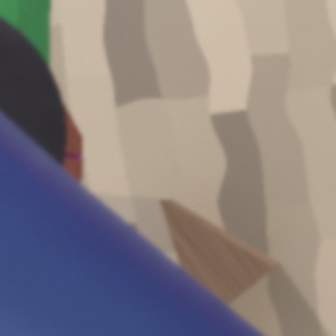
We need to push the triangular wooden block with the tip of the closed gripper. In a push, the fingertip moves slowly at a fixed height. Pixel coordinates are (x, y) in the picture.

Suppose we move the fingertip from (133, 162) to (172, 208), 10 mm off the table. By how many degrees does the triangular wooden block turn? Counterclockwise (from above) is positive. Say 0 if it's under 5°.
0
